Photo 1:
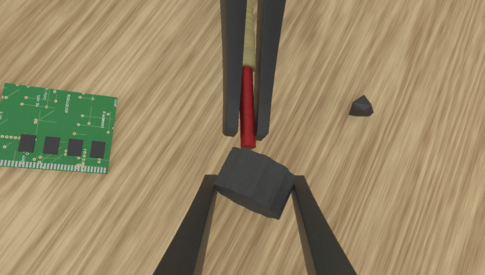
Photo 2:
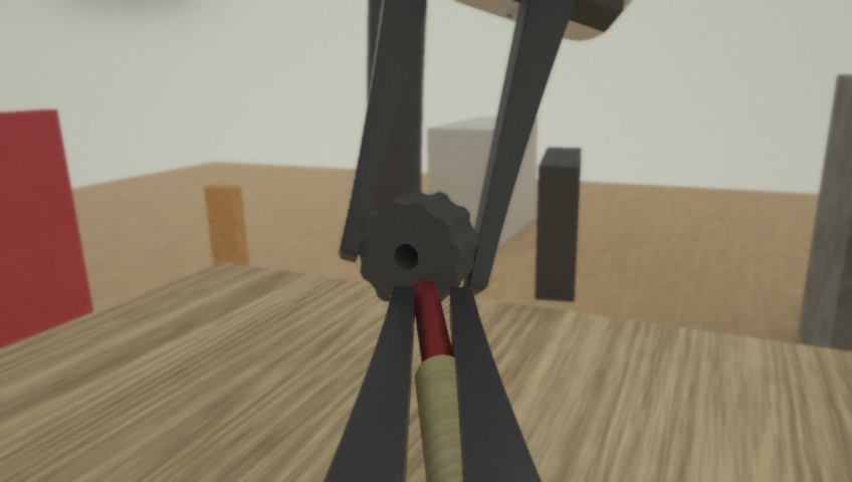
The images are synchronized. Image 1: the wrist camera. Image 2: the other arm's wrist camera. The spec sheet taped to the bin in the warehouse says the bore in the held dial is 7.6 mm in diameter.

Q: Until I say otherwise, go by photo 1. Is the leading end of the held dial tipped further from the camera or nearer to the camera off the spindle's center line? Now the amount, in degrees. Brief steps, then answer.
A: If it were straight, the held dial would be seen about 77° from end-on
It's seen about 75° from end-on
Its tail end leans 77 - 75 = 2° nearer to the camera, so its leading end points further from the camera
Answer: further, 2°

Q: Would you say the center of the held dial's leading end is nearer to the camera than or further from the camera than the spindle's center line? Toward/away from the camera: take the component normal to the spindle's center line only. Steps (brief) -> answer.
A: Photo 1: leading end at x=263, y=165, spindle at x=248, y=147
Photo 2: leading end at x=406, y=256, spindle at x=425, y=291
Let g be the gap along the axis, d the offset away from photo 1's camera, and s the offset to the right in photo 1
s ≈ 6.4 mm
In photo 1 it looks 8.5 mm out along the axis: 0.96 g + 0.29 d - 0.01 s = 8.5
In photo 2 it looks 10.8 mm out along the axis: 0.44 g - 0.79 d + 0.42 s = 10.8
Solving: g = 10.3 mm, d = -4.5 mm
Answer: nearer

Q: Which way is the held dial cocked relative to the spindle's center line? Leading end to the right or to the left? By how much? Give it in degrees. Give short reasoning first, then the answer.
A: Leading end at x=263, y=165
10 mm back along its center line: x=253, y=185
If it were straight, that would be at x=264, y=187
The difference has a component of 10.5 px to the left
At about 2.27 px/mm, that's 10.5 / 2.27 = 4.6 mm
Its tail end leans asin(4.6 / 10) = 27° that way, so its leading end points to the right
Answer: right, 27°

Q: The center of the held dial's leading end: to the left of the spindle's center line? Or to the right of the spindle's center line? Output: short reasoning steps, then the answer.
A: Leading end at x=263, y=165, spindle at x=248, y=147
Gap along the axis ≈ 10.2 mm
Pushed straight on, it lands at x=261, y=143
Its miss has a component of 13.7 px to the right
Scale that way ≈ 2.15 px/mm
Offset = 13.7 / 2.15 = 6.4 mm
Answer: right
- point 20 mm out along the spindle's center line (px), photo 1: x=250, y=189
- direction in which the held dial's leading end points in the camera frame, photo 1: [0.43, -0.85, 0.30]
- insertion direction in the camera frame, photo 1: [-0.03, -0.95, 0.31]
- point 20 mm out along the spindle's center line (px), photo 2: x=419, y=263
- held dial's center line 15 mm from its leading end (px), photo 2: x=426, y=244
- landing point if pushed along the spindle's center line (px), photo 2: x=408, y=271
